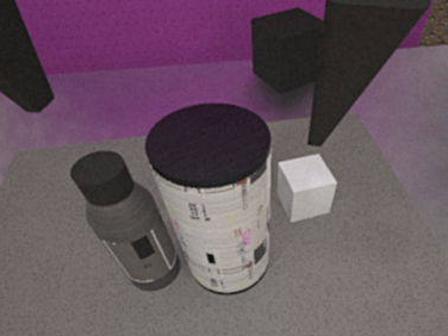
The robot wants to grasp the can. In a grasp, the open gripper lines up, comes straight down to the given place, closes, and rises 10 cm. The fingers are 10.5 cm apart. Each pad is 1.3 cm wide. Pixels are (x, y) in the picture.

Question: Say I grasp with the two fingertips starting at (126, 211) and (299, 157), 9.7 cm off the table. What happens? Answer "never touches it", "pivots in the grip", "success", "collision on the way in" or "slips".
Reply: success
